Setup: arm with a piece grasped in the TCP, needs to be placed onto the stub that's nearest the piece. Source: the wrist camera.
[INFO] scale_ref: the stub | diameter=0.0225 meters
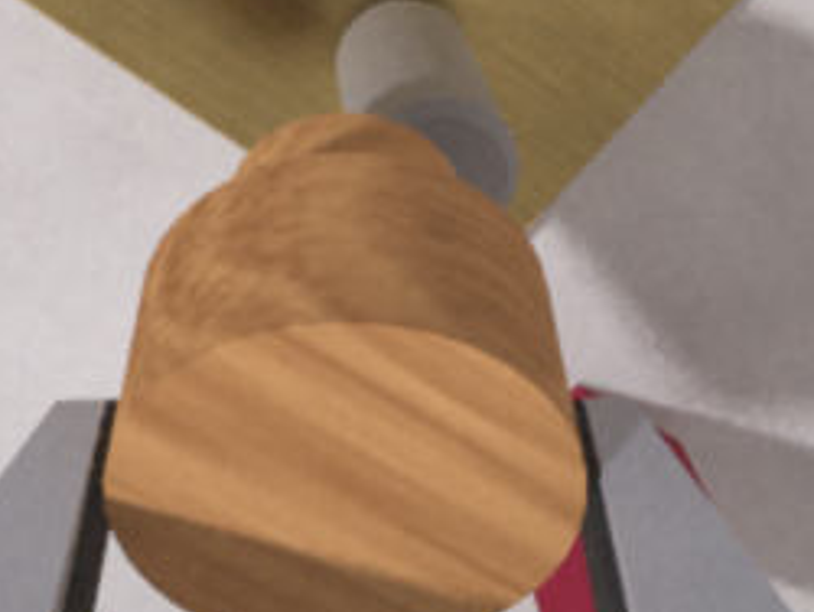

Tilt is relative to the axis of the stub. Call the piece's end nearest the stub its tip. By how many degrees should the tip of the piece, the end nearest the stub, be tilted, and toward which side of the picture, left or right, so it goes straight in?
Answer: 6° to the left

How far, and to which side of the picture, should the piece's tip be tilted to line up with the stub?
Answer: 6° to the left

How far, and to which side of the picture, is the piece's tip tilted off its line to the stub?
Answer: 6° to the right

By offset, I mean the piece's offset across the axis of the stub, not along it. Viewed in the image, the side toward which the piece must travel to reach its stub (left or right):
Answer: Right

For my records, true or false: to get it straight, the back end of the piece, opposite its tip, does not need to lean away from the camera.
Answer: True

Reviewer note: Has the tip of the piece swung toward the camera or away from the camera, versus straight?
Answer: The tip has swung 9° toward the camera.

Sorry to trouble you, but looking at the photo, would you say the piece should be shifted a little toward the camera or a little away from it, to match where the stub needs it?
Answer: away
